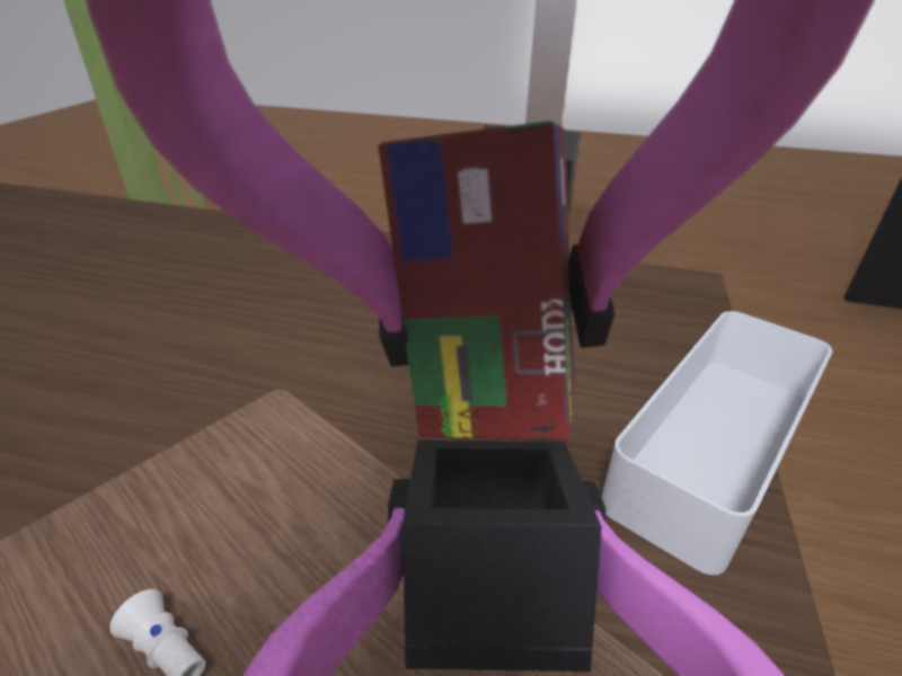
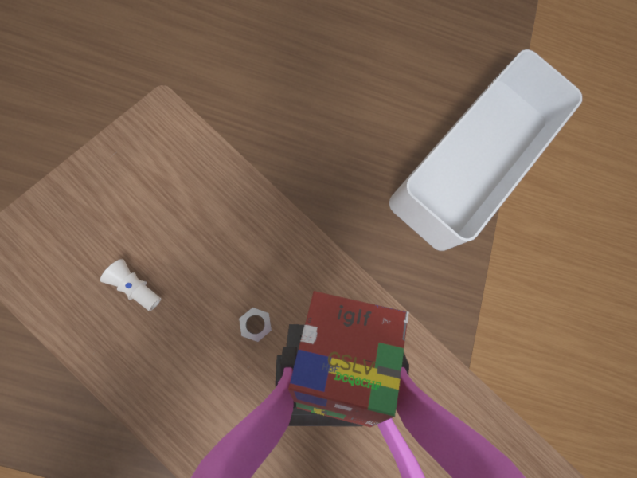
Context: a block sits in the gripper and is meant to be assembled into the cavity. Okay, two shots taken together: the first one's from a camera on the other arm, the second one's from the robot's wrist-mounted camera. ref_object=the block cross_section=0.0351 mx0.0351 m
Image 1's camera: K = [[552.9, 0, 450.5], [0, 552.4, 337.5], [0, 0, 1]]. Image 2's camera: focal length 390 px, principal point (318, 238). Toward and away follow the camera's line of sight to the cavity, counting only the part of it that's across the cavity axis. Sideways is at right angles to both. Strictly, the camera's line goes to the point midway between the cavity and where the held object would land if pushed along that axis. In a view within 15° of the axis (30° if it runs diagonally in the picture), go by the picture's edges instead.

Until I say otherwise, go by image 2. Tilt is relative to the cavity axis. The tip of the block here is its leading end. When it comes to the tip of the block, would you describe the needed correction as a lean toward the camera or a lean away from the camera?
Toward
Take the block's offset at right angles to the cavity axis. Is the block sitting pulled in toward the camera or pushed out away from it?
Pulled in toward the camera, 10.1 mm.
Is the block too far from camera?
No
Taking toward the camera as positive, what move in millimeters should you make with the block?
-10.1 mm
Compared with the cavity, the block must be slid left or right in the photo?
Left
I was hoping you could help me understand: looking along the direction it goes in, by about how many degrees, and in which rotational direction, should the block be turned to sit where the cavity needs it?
14° counterclockwise
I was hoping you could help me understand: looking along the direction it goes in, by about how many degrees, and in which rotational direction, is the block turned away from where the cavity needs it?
14° clockwise
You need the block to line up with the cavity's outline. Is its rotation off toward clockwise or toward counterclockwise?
It's off toward clockwise.
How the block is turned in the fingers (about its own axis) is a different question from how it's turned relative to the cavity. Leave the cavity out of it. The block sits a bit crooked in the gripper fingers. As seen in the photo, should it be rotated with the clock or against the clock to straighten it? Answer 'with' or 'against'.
against
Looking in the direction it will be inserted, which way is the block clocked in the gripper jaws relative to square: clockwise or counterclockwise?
Clockwise
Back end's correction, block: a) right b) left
a
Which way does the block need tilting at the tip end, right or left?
Left
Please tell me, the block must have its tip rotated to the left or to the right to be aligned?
To the left.
